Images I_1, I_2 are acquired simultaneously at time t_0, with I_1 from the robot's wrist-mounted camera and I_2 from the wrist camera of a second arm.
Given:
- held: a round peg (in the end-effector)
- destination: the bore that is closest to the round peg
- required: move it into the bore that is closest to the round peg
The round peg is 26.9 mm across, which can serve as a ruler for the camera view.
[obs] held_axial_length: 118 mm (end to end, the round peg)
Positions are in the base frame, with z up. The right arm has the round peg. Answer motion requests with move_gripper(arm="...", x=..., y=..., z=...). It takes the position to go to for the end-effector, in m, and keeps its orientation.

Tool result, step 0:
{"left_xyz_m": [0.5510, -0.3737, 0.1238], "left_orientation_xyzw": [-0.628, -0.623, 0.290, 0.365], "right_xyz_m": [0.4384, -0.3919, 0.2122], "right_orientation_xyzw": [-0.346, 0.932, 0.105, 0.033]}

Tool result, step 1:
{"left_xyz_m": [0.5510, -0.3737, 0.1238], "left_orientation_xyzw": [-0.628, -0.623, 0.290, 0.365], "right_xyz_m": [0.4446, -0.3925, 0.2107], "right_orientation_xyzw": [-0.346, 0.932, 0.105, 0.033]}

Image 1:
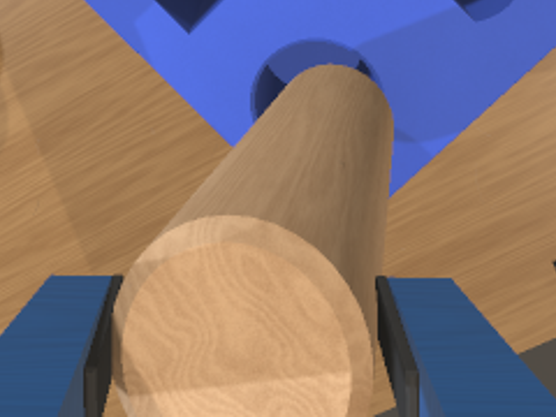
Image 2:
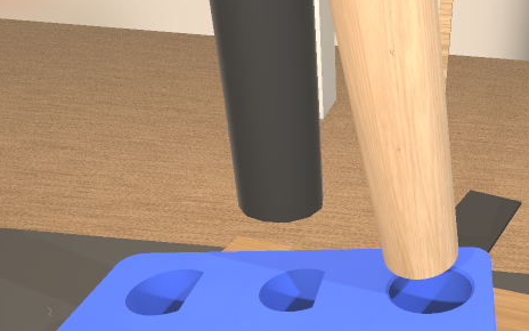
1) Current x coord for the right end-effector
0.4446
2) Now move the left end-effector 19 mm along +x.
move_gripper(arm="left", x=0.5700, y=-0.3737, z=0.1238)
